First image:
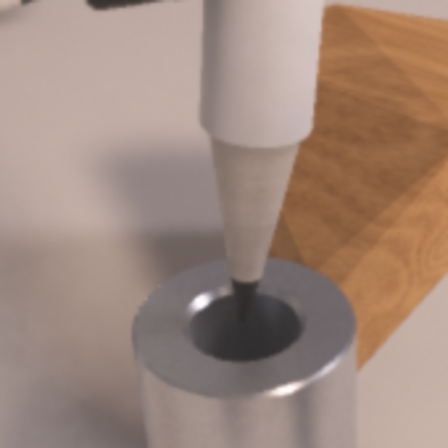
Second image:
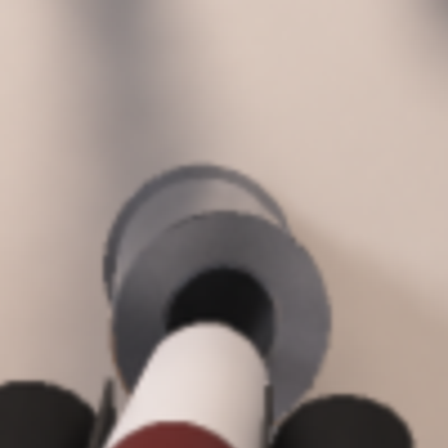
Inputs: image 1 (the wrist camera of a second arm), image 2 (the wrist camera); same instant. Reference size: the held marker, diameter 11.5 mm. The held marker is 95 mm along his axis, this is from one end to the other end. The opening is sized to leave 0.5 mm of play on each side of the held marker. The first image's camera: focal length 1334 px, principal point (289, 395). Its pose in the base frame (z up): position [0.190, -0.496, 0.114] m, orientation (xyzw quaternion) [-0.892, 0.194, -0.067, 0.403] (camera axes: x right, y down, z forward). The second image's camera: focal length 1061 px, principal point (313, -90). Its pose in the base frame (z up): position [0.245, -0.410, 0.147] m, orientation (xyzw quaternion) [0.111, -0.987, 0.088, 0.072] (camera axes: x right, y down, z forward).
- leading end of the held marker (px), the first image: (242, 319)
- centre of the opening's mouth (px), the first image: (243, 321)
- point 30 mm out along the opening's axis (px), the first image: (225, 79)
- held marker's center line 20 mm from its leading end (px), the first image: (253, 157)
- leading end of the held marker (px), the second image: (223, 327)
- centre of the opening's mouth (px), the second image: (222, 326)
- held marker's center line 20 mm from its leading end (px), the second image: (208, 378)
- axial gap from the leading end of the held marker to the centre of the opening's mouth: 0 mm
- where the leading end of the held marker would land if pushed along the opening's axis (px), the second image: (222, 327)
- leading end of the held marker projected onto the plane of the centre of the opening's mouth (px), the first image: (242, 321)
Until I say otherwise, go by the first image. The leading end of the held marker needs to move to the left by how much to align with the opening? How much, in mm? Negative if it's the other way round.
0
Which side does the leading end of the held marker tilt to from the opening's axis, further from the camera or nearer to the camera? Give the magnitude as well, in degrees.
4.9° nearer
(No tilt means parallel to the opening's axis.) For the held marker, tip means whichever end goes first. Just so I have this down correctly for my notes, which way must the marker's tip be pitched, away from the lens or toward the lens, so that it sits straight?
Away
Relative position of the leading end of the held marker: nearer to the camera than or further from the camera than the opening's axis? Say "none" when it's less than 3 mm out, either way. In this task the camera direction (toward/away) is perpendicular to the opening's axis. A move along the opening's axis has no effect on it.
none
